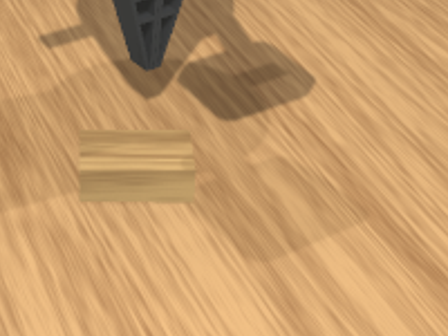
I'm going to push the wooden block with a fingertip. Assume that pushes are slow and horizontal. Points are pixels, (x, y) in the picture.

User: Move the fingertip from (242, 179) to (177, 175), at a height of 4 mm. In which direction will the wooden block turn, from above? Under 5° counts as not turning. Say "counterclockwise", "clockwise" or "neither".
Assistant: neither

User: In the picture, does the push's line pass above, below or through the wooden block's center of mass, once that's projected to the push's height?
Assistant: Through it

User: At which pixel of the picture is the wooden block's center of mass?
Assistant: (135, 165)

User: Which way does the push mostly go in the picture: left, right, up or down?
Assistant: left
